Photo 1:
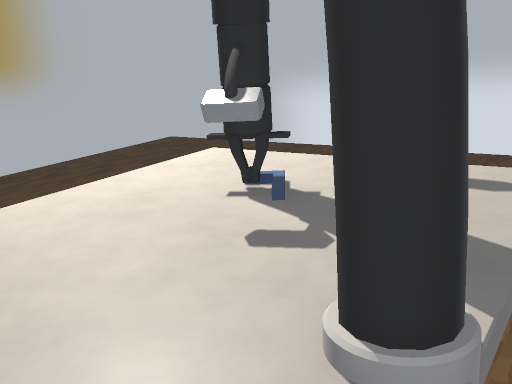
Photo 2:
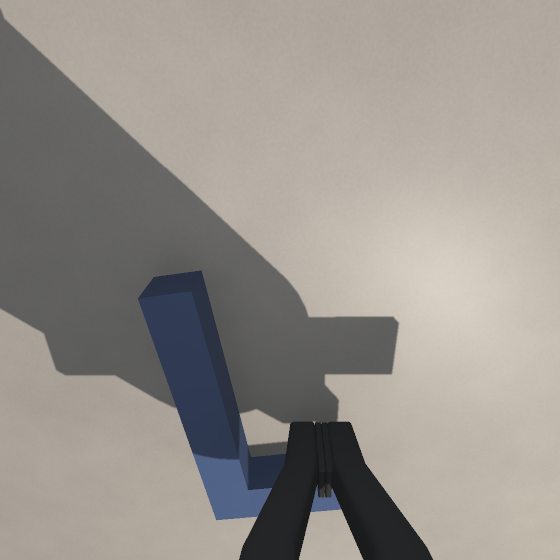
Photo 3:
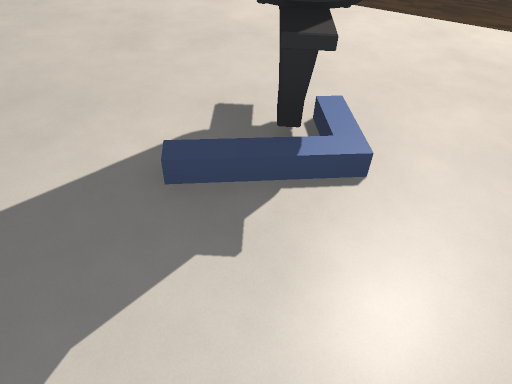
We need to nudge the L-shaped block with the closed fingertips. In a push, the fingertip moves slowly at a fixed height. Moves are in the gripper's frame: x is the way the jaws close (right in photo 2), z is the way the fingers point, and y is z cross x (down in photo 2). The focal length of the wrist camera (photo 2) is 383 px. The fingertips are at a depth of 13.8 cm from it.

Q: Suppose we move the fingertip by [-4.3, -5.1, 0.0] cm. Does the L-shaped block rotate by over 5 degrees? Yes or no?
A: Yes

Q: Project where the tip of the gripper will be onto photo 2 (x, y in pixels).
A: [183, 311]
